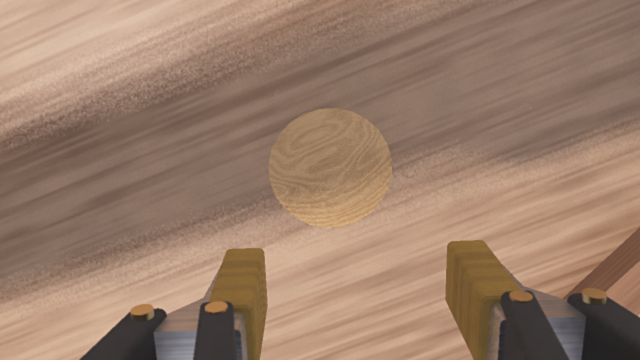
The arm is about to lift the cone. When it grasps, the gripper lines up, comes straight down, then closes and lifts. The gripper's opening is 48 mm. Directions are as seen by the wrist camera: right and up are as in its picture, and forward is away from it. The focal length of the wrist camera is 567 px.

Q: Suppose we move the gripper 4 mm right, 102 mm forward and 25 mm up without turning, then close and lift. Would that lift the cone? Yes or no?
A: No

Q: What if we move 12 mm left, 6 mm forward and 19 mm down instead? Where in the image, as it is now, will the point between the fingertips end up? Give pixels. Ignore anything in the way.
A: [312, 338]
